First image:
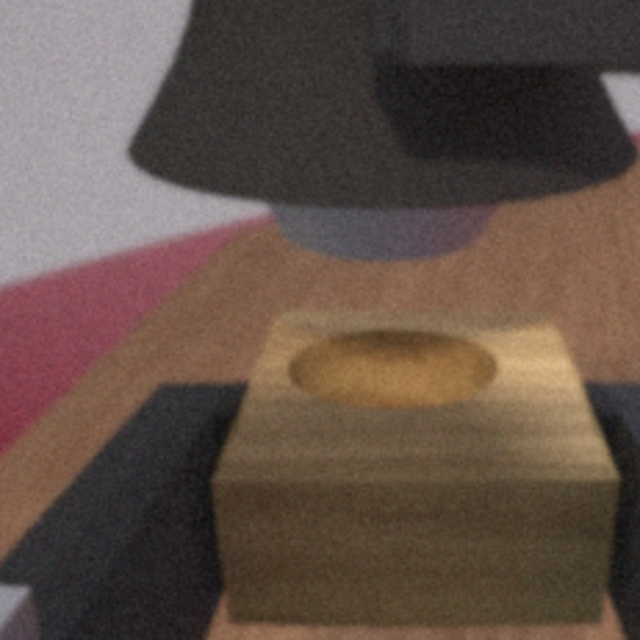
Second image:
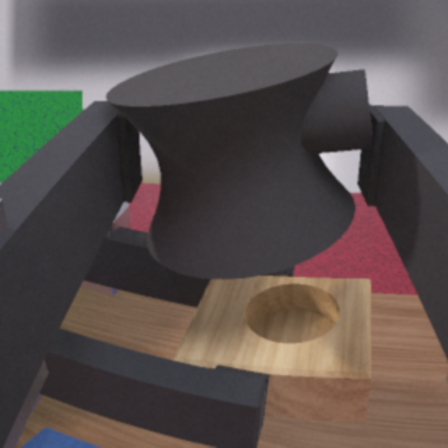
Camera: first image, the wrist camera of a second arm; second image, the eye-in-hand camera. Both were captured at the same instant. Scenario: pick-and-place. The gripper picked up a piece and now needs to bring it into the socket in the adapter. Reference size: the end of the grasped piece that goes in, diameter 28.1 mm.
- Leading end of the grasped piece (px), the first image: (382, 224)
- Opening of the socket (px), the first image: (393, 364)
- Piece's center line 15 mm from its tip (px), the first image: (383, 100)
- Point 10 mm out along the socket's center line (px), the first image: (392, 294)
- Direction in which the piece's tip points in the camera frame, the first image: [-0.02, 0.87, 0.49]
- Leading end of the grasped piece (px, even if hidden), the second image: (256, 250)
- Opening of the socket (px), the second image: (292, 311)
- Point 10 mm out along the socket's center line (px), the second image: (291, 285)
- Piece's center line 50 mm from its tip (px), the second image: (222, 79)
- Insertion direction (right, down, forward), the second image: [0.07, 0.96, 0.28]
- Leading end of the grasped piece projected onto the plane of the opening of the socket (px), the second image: (261, 307)
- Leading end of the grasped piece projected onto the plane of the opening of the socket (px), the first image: (384, 393)
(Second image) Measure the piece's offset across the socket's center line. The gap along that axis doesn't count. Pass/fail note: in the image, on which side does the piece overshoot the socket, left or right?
Left
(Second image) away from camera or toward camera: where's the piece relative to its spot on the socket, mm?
away from camera, 2.7 mm
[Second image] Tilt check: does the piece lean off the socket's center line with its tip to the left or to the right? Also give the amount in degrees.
Right, 6°
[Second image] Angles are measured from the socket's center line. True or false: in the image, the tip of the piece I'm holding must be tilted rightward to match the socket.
False
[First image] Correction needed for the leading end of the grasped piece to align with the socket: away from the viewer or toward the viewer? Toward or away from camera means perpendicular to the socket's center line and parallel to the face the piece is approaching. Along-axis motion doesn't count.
Away
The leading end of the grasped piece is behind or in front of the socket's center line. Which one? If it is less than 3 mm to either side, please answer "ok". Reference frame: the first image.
In front
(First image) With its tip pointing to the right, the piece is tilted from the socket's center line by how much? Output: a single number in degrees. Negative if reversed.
-1
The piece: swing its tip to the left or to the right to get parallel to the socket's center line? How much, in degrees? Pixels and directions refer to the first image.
Right, 1°
